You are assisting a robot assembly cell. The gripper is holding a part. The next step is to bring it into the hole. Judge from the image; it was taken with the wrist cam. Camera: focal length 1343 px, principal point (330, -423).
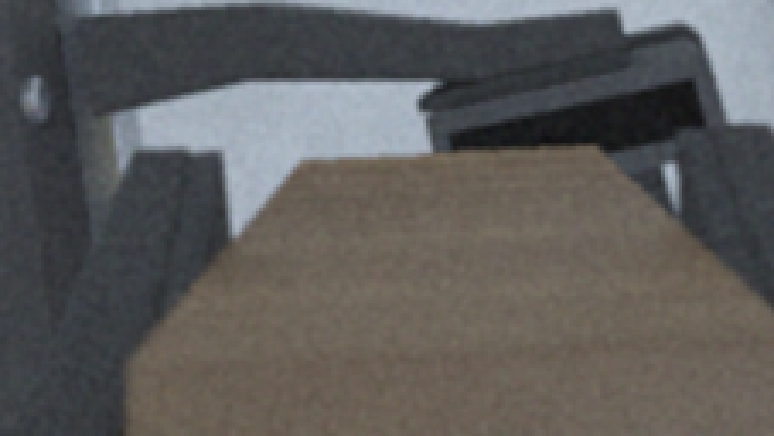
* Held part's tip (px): (449, 183)
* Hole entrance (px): (576, 132)
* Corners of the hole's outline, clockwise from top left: (447, 133), (693, 77), (709, 132), (460, 187)
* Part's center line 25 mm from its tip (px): (452, 225)
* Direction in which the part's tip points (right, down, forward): [0.08, 0.30, 0.95]
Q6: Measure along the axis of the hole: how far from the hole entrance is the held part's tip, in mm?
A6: Unclear from nearly end-on: roughly 14 to 32 mm. A look from the side would help.
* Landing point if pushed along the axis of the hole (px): (475, 146)
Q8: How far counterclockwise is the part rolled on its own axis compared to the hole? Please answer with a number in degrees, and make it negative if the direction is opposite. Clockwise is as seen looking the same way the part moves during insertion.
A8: -10.1
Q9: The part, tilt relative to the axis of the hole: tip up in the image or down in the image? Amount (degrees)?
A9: 1.4 degrees down
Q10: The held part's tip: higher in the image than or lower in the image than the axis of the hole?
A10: Lower
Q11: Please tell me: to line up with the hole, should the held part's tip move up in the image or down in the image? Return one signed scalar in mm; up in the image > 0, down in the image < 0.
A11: +2
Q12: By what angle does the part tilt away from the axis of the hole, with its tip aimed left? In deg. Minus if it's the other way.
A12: +6.7
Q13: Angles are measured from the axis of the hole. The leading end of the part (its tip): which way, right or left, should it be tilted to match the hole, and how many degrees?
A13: Right, 6.7°
